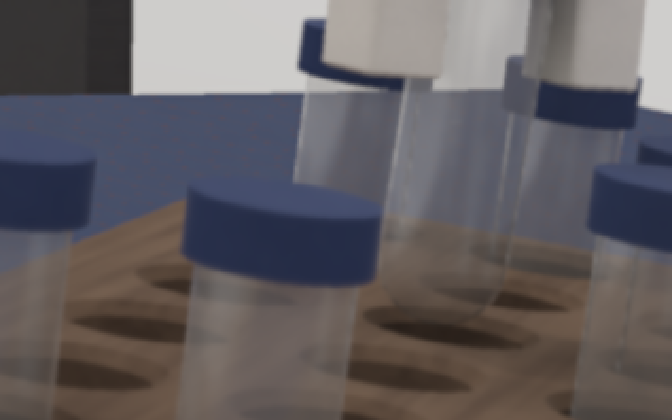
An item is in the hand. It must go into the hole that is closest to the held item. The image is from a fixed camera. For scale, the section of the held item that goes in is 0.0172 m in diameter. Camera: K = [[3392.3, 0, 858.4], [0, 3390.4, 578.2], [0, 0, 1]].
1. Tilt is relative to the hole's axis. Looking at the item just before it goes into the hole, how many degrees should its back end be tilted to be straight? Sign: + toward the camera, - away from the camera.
+2°

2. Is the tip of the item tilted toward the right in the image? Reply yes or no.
no

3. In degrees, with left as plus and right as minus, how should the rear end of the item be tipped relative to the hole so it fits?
+2°

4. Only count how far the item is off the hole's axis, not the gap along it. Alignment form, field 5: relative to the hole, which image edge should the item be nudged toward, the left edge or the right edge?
Right edge

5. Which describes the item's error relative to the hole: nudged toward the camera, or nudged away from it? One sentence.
It's nudged toward the camera.

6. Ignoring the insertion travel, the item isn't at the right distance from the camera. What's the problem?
It's too close to the camera.
